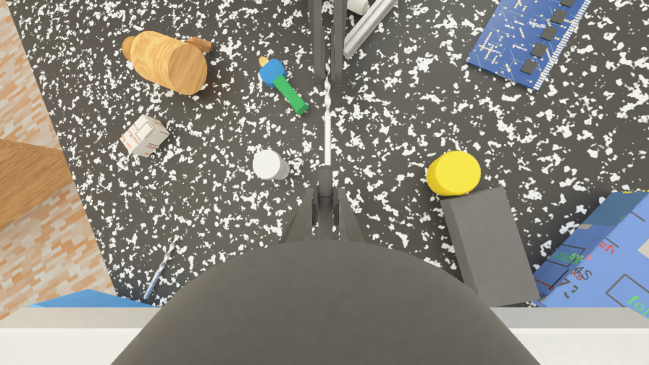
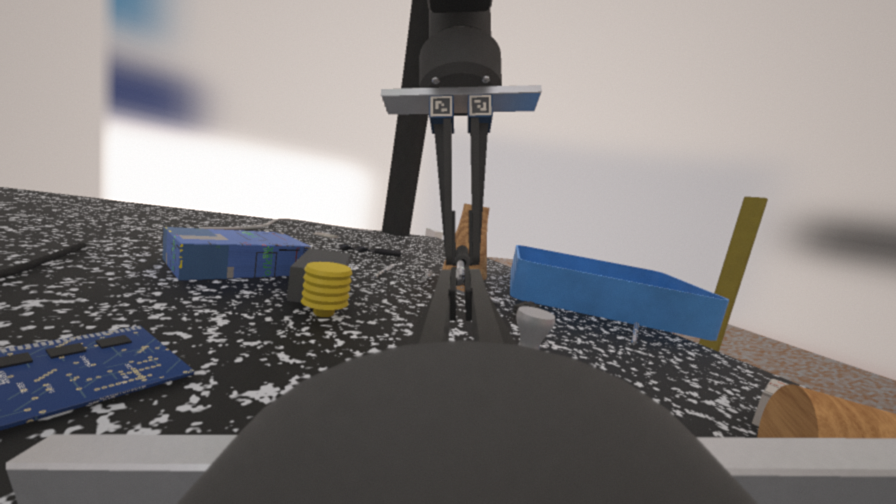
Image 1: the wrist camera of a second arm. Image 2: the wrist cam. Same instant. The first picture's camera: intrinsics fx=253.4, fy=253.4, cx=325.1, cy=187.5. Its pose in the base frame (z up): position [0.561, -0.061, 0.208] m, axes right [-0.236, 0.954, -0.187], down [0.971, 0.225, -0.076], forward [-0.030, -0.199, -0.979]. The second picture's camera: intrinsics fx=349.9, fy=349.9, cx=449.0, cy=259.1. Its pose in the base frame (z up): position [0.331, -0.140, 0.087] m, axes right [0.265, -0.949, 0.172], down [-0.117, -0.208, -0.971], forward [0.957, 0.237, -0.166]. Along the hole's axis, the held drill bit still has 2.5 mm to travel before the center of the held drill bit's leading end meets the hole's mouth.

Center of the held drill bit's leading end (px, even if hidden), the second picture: (460, 263)
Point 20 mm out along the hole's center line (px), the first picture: (325, 139)
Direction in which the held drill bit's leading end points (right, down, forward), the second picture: [0.03, -0.11, 0.99]
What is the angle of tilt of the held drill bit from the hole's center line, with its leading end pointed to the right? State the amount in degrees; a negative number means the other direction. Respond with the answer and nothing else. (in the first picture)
-0.2
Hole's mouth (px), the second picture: (462, 262)
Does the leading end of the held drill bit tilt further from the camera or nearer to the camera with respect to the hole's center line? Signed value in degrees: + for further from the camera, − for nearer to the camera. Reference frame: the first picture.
4.7
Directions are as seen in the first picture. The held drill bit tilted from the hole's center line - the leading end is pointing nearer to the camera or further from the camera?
Further
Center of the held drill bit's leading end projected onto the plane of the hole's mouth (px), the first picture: (327, 169)
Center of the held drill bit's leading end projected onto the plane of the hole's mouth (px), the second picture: (460, 262)
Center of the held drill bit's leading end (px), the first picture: (327, 166)
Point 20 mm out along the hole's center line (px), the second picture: (462, 269)
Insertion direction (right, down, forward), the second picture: [0.03, -0.19, 0.98]
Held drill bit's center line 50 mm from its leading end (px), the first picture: (327, 89)
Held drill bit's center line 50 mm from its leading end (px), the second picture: (460, 276)
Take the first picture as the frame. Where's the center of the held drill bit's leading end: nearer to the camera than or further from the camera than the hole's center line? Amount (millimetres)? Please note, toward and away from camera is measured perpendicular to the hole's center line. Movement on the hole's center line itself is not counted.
Further, 0.2 mm
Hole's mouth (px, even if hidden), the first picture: (325, 169)
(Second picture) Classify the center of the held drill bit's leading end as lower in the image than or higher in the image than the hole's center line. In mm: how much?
Lower, 0.2 mm
